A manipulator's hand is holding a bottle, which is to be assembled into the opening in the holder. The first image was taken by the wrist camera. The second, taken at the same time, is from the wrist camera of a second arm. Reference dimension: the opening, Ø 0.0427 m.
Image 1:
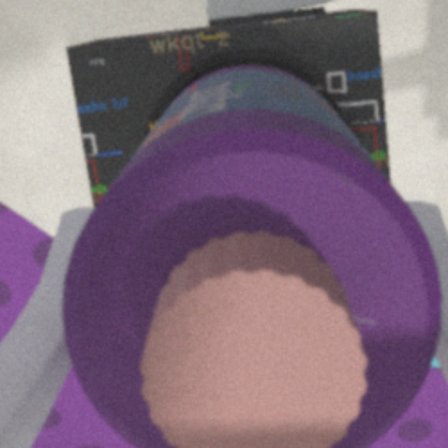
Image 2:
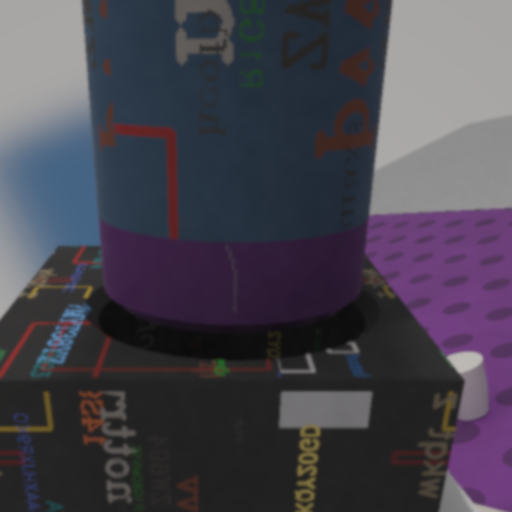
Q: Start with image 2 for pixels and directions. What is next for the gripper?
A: It's lined up and straight, so slide it straight in.
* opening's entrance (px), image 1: (253, 161)
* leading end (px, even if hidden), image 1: (250, 162)
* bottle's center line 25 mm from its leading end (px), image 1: (250, 189)
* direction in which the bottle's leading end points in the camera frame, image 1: [-0.03, -0.24, 0.97]
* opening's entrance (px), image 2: (231, 301)
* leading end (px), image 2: (231, 291)
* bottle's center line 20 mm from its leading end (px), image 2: (233, 159)
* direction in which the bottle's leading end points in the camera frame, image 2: [0.00, 0.89, 0.46]
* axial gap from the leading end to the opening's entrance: 1.5 mm
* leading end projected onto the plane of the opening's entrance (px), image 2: (231, 299)
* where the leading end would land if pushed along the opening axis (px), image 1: (250, 161)
